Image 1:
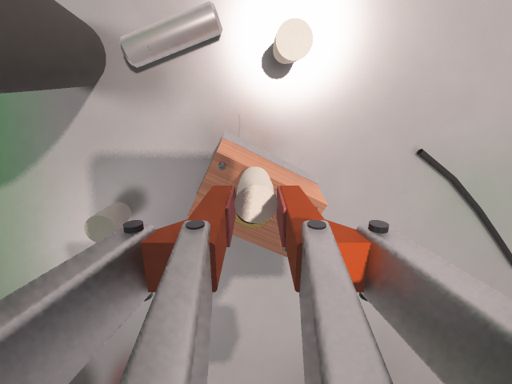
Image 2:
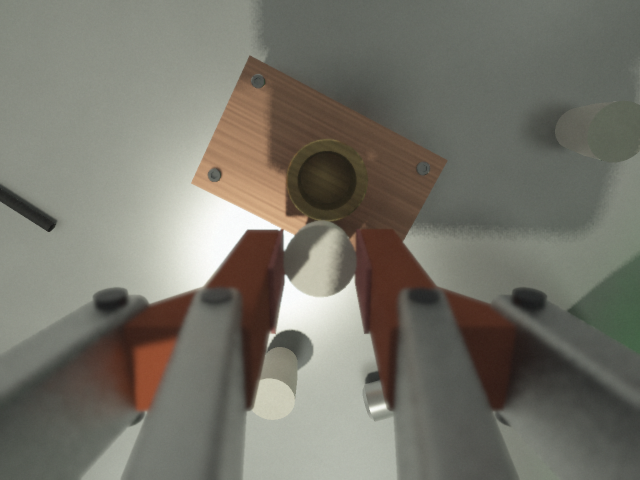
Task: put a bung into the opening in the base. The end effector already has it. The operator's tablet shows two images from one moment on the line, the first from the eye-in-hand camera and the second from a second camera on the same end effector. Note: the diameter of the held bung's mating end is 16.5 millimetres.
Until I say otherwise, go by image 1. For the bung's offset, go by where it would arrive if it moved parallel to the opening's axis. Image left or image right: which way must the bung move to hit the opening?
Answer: Image left

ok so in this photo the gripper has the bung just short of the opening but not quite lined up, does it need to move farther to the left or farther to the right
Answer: farther to the left

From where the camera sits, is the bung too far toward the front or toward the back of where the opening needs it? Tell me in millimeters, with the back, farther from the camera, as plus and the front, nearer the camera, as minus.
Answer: -18.3 mm

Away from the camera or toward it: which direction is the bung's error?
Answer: Toward the camera.
